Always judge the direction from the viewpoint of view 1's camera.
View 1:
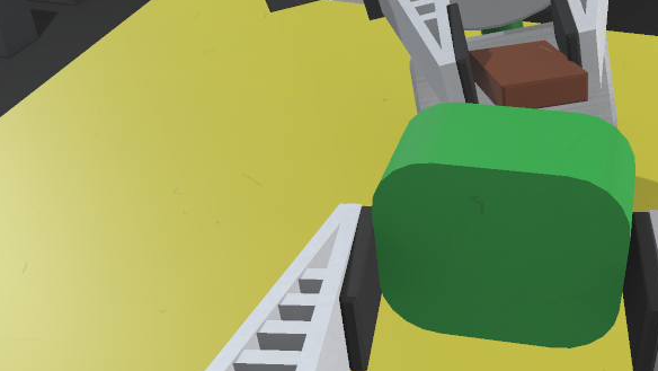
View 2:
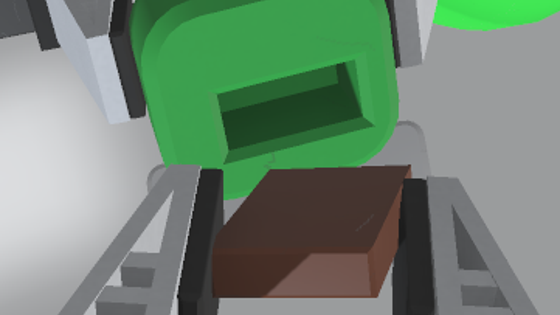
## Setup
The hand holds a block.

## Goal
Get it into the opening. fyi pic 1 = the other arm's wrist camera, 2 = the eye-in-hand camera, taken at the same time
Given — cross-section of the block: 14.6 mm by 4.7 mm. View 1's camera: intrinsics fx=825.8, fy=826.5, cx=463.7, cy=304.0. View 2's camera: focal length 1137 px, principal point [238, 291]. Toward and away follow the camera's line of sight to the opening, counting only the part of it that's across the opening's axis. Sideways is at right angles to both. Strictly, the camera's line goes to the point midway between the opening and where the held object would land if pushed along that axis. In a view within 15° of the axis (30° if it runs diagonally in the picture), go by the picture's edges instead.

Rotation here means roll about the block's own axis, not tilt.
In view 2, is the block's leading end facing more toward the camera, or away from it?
away
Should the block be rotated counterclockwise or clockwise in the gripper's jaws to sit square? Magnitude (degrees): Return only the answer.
counterclockwise, 9°
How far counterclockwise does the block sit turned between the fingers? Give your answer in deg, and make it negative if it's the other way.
-9
